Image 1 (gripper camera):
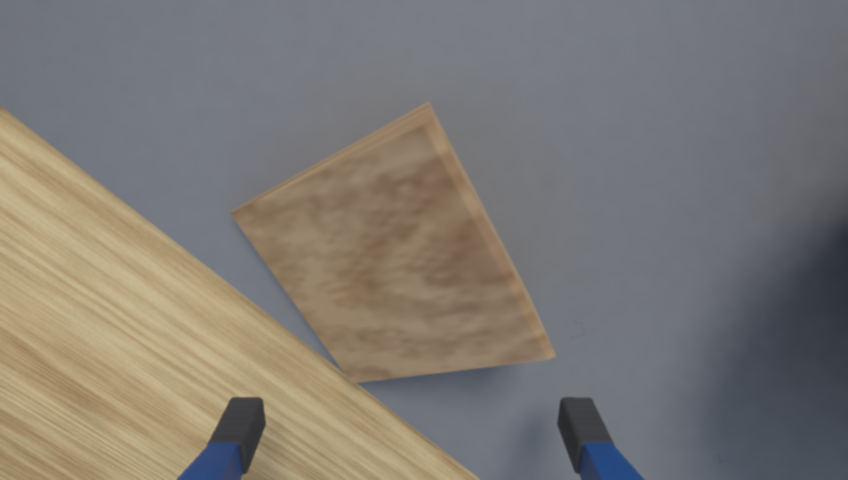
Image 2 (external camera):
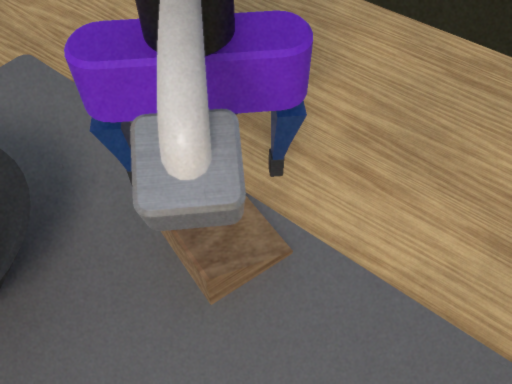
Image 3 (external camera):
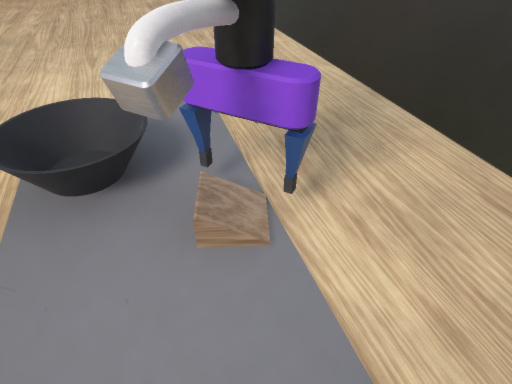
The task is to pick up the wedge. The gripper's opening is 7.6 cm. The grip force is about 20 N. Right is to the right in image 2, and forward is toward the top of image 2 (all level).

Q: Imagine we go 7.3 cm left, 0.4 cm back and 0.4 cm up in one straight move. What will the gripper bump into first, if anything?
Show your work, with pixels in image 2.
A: Path of the gripper's tip: (208, 176) to (87, 177)
Height above the table: 2.1 cm to 2.5 cm
After 5.8 cm, a finger hits the bowl at (14, 164).
Answer: The bowl
